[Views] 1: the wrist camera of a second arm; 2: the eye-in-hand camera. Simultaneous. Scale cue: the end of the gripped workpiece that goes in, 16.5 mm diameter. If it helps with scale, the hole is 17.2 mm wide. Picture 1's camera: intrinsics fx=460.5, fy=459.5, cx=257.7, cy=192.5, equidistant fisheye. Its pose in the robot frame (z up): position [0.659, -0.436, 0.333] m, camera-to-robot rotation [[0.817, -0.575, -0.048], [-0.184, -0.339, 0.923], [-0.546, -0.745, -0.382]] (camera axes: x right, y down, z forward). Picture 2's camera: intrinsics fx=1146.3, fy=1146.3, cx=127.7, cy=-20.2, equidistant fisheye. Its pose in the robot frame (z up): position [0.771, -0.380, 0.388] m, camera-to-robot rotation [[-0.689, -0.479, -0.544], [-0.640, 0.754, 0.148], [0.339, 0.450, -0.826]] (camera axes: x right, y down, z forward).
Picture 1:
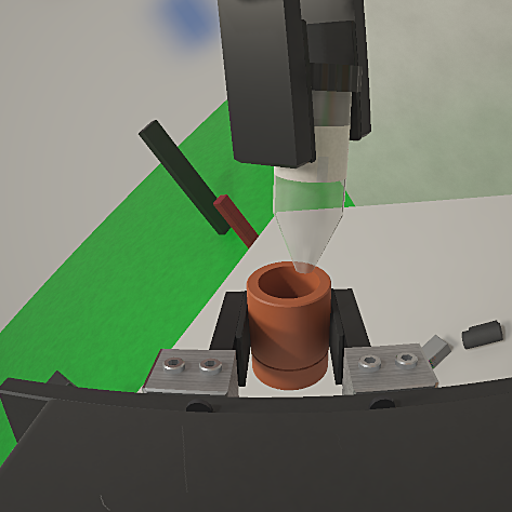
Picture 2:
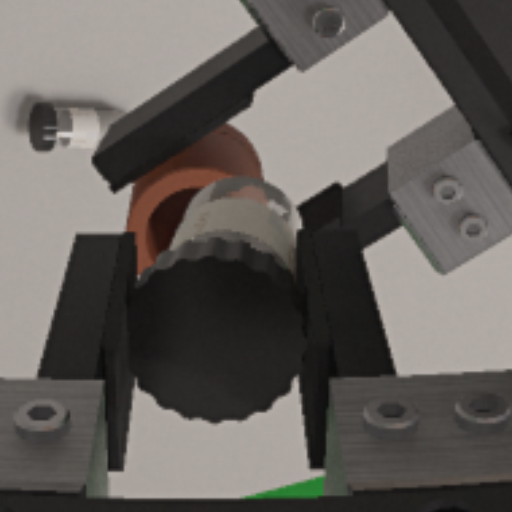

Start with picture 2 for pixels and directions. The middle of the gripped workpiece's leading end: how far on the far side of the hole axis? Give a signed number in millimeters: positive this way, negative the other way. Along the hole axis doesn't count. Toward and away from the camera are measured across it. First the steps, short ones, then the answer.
Picture 2: tip at (251, 198), hole at (198, 237)
Picture 1: tip at (304, 270), hole at (288, 281)
Let g be the gap along the axis, d the offset away from picture 2's camera, and s the offset to the right in picture 2
s ≈ 8.5 mm
In picture 2 it looks -5.8 mm out along the axis: 0.35 g + 0.93 d - 0.06 s = -5.8
In picture 1 it looks 2.7 mm out along the axis: 0.85 g + 0.28 d - 0.45 s = 2.7
Solving: g = 10.9 mm, d = -9.8 mm
=> -9.8
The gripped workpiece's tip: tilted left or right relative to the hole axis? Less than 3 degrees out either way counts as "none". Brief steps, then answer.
Tip at (251, 198)
30 mm back along its center line: (230, 276)
If it were straight, that would be at (262, 275)
The difference has a component of 31.7 px left
At about 8.12 px/mm, that's 31.7 / 8.12 = 3.9 mm
Its back end leans asin(3.9 / 30) = 7° that way, so its tip points right
=> Right
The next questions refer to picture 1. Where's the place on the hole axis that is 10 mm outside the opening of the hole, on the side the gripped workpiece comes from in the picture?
(288, 249)
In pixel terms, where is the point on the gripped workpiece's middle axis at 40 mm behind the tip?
(313, 103)
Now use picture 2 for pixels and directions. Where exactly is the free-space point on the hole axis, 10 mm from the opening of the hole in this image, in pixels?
(198, 260)
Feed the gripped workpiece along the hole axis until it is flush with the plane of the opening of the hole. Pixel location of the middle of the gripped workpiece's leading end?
(248, 175)
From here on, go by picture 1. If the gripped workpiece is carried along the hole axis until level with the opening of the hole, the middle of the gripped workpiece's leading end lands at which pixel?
(304, 306)
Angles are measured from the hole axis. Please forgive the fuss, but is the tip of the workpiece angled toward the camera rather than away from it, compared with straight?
Yes
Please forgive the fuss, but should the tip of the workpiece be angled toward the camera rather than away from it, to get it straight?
No
